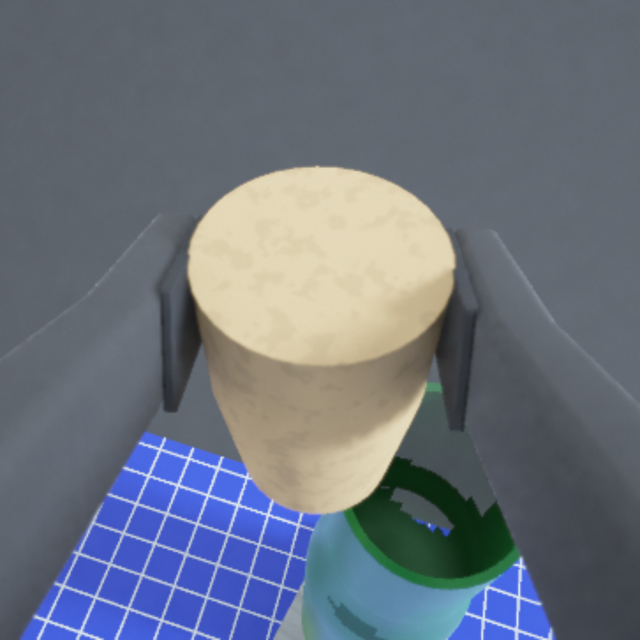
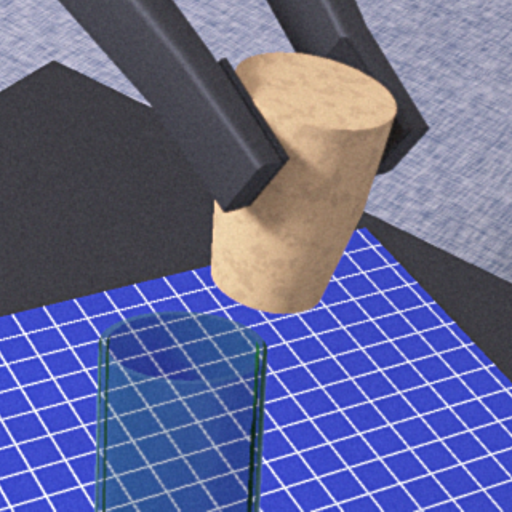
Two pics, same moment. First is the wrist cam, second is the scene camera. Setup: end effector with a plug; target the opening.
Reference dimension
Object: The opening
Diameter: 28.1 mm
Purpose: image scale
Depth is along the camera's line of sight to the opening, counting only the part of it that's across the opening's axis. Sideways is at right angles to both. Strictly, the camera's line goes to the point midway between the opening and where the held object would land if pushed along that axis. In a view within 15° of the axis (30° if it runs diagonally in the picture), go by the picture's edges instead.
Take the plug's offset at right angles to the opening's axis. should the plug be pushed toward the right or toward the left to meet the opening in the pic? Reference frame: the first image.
toward the right
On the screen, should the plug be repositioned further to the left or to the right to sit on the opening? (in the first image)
It should be repositioned further to the right.
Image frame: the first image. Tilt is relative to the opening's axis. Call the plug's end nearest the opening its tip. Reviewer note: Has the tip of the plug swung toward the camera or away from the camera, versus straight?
The tip has swung 12.1° toward the camera.
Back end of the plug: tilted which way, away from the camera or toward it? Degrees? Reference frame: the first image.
Away from the camera, 12.1°
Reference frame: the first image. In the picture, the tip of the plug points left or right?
right
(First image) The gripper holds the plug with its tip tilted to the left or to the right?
The tip is tilted to the right.
